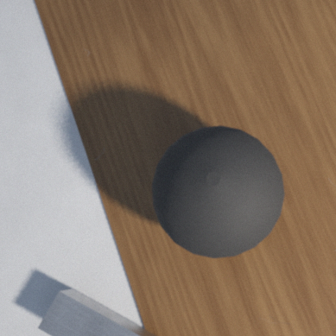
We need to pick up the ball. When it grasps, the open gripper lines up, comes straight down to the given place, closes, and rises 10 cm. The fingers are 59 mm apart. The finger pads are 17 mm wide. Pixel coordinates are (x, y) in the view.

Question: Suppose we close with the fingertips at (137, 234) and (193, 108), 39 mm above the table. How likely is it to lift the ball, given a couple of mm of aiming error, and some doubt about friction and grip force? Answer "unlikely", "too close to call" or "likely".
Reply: too close to call
